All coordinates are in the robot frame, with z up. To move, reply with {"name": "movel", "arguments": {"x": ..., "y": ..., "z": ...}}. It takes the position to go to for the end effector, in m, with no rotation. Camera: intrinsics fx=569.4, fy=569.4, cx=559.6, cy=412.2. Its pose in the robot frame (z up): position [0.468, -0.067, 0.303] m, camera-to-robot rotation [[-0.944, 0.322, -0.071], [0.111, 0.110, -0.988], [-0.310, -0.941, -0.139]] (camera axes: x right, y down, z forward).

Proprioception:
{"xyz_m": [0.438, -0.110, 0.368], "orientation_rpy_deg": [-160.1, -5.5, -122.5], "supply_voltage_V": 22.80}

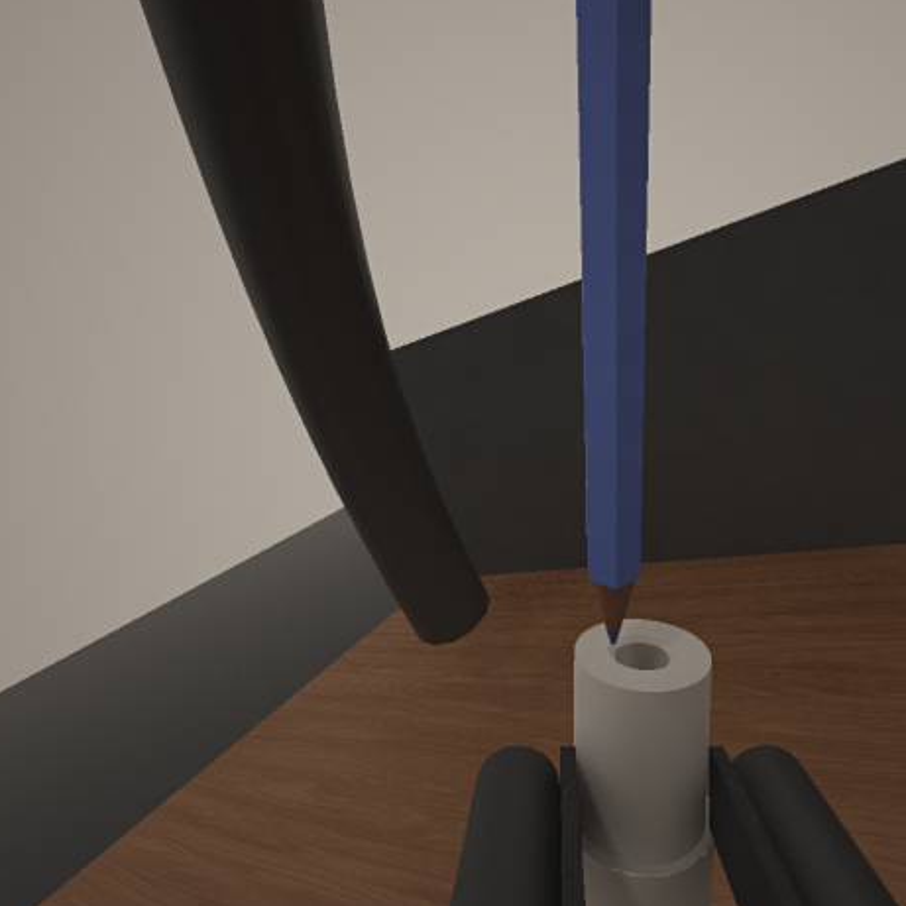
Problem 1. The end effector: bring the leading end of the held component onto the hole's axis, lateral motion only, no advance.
{"name": "movel", "arguments": {"x": 0.433, "y": -0.114, "z": 0.366}}

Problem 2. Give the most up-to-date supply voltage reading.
22.80 V
